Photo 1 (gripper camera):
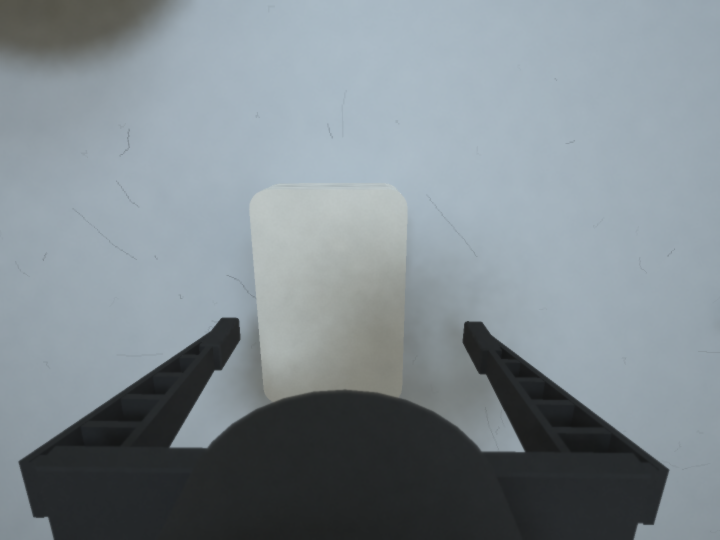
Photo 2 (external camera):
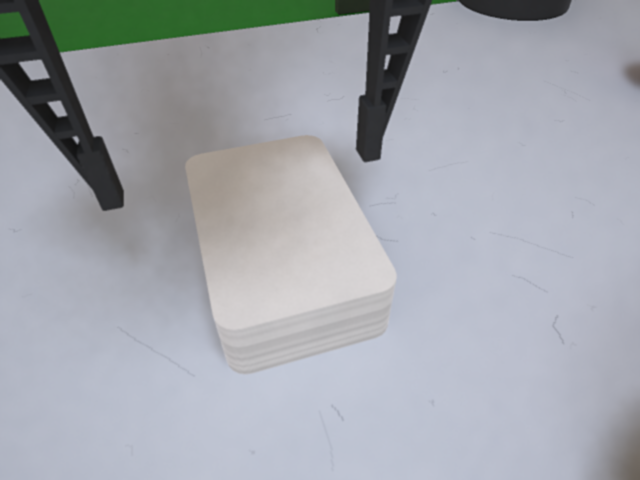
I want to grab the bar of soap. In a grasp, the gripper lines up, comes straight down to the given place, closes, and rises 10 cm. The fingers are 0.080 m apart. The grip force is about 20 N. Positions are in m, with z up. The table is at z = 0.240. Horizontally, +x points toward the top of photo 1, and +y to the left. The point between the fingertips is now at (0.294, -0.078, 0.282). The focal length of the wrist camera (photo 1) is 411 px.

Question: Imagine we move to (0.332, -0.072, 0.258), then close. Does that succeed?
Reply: Yes.

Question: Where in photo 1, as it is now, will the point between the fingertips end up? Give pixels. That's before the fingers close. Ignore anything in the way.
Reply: (336, 214)
